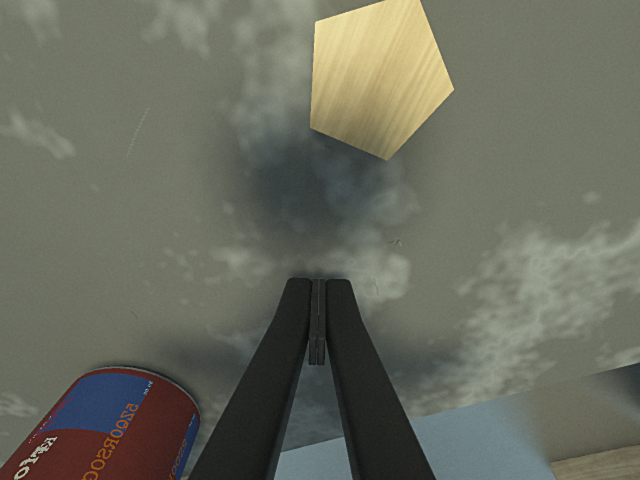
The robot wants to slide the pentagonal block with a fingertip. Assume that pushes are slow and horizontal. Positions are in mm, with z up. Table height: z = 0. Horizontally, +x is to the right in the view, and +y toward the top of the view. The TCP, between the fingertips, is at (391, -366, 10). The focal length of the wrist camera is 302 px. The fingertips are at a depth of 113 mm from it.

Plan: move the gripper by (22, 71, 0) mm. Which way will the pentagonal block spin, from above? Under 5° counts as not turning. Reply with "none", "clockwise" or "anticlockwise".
anticlockwise

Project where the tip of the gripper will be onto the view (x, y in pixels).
(398, 75)

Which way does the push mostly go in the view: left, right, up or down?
up

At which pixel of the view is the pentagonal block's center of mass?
(372, 83)

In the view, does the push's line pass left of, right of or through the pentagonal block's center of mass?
Right of it

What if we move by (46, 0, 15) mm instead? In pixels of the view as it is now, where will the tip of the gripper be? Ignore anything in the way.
(456, 318)

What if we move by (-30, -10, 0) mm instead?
(241, 310)

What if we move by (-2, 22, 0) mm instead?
(313, 237)
